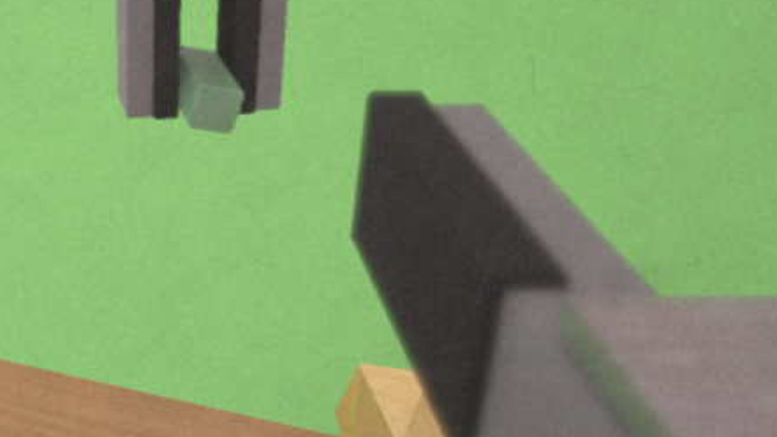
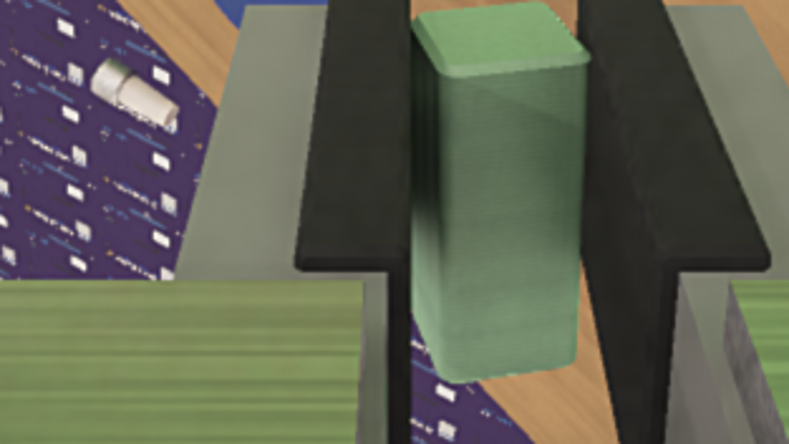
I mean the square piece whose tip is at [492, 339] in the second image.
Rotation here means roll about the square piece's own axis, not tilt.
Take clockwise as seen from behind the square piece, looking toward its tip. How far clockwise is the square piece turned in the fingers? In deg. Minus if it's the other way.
-13
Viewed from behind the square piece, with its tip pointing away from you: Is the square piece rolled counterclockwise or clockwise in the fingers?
counterclockwise
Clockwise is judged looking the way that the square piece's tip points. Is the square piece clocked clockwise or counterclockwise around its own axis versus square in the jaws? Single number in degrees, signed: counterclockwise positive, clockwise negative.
13
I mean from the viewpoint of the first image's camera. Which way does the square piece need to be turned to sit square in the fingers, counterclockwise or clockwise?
counterclockwise
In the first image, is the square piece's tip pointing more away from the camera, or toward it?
toward
